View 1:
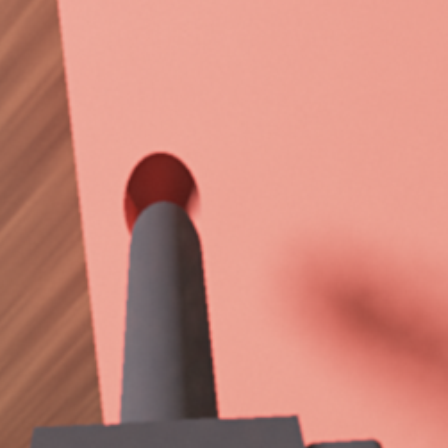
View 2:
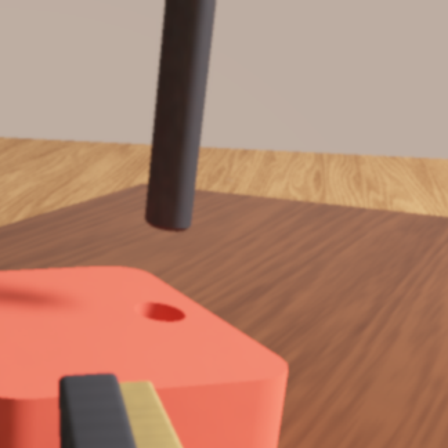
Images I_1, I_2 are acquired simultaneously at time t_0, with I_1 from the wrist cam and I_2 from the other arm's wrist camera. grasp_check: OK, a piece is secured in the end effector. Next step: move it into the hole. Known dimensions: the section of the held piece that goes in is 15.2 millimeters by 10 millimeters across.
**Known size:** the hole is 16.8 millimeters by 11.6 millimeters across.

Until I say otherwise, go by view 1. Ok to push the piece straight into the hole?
Yes. It's lined up and straight, so slide it straight in.
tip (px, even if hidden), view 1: x=165, y=255
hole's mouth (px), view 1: x=162, y=208
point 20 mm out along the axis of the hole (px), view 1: x=166, y=252
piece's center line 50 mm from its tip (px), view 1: x=169, y=425
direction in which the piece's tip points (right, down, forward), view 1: [0.00, -0.51, 0.86]
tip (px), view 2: x=167, y=226
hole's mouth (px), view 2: x=159, y=311
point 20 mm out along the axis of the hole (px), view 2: x=166, y=230
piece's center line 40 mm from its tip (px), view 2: x=185, y=43
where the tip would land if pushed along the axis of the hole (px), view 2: x=159, y=311
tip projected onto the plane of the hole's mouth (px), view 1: x=161, y=208
